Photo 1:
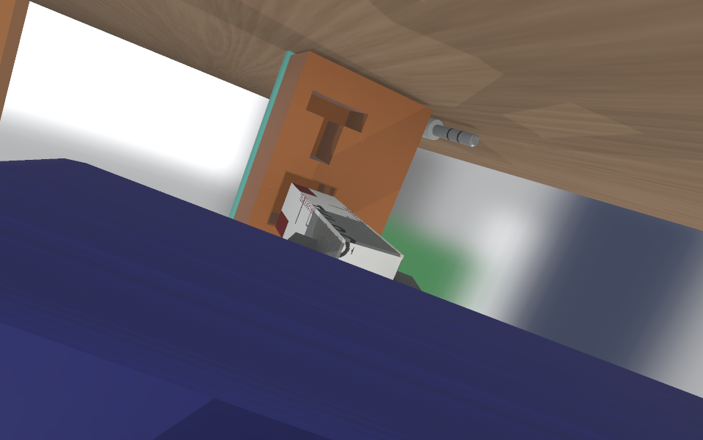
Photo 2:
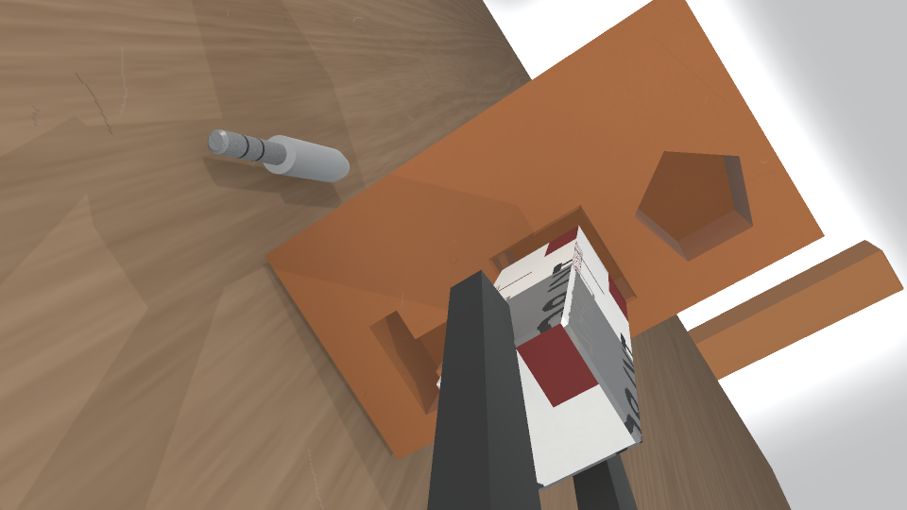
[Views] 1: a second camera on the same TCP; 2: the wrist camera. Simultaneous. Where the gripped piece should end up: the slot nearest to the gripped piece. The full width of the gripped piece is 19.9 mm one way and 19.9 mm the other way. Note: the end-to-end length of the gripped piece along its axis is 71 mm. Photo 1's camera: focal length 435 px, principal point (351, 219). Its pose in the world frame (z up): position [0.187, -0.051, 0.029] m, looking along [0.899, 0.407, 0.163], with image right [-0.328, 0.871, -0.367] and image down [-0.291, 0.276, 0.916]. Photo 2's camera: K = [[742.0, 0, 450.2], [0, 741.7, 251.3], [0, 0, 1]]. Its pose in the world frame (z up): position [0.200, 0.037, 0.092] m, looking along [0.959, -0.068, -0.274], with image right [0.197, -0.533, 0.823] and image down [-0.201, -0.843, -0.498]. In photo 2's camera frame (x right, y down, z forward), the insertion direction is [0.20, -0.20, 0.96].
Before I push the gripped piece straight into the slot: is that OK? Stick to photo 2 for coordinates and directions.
Yes. It's lined up and straight, so slide it straight in.
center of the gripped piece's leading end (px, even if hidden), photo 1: (304, 211)
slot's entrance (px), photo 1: (302, 205)
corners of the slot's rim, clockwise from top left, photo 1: (286, 171), (336, 188), (317, 237), (268, 223)
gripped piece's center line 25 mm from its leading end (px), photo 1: (320, 229)
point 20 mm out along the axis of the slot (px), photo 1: (313, 218)
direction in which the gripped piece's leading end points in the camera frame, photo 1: [-0.33, -0.29, 0.90]
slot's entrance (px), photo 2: (561, 278)
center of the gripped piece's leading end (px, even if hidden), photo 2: (563, 285)
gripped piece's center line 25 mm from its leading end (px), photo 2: (556, 316)
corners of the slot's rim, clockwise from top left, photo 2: (491, 260), (579, 208), (633, 296), (544, 344)
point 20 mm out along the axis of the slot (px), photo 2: (556, 301)
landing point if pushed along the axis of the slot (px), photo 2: (564, 278)
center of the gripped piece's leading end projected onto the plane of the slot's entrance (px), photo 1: (301, 207)
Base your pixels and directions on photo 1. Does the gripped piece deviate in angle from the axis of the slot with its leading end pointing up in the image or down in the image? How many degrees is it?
0 degrees
